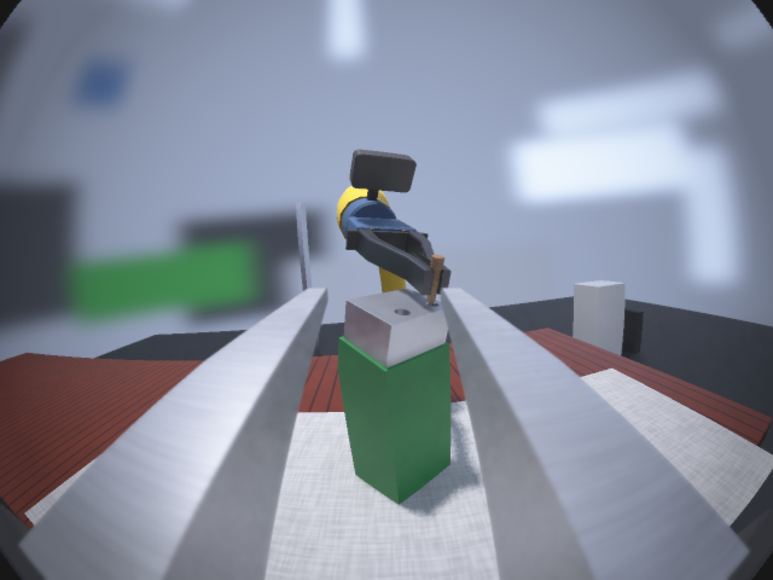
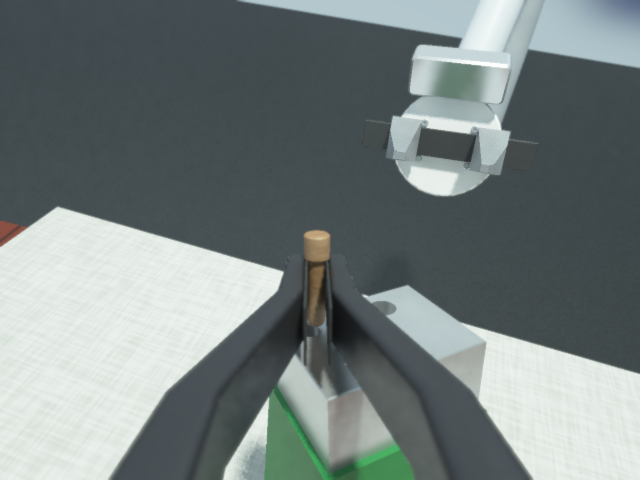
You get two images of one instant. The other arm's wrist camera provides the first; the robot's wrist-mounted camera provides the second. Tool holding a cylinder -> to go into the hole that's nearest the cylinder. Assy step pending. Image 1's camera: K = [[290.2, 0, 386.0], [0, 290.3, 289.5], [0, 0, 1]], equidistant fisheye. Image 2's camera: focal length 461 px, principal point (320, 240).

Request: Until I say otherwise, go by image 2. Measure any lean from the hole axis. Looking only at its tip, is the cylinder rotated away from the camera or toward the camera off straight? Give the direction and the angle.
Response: Toward the camera, 5°

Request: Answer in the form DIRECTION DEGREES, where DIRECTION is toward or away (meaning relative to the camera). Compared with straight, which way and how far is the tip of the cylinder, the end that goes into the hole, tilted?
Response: toward 5

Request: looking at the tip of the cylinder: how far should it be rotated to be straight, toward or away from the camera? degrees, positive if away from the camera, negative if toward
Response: +5°

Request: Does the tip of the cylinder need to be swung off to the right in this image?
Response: Yes.

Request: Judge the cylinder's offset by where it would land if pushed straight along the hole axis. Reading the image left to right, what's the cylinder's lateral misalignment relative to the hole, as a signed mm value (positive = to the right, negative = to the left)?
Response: +2.5 mm

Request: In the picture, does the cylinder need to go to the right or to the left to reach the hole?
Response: It needs to go to the left.

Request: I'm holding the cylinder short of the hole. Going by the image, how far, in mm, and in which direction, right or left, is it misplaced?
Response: 2.5 mm, right
